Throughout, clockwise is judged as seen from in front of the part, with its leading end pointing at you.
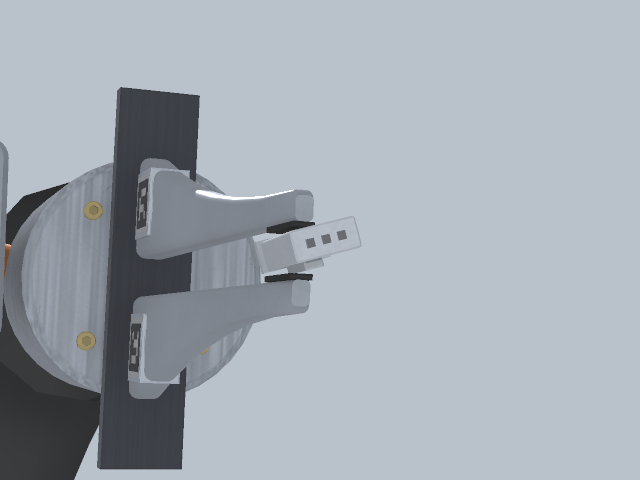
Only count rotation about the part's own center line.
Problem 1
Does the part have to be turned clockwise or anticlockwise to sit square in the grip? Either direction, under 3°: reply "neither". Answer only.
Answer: clockwise
